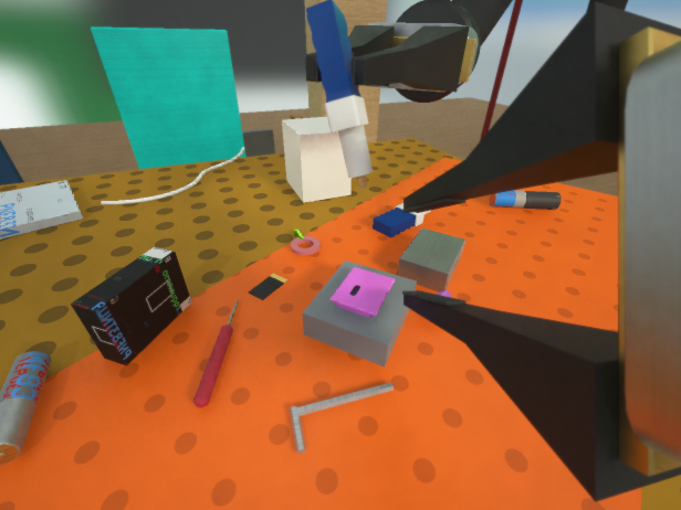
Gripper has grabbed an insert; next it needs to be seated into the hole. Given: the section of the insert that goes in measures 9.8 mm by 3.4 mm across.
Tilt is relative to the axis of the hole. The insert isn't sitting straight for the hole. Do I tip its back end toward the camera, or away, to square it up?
Toward
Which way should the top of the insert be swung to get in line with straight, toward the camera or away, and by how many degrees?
Toward the camera, 13°
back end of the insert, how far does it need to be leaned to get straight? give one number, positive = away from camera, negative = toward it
-13°
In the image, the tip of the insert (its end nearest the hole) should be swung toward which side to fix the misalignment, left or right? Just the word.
left
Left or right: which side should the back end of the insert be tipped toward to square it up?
Right
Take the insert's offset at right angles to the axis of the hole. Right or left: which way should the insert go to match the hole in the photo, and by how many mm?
Left, 1.3 mm
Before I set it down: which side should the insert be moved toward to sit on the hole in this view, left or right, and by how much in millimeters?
Left, 1.3 millimeters
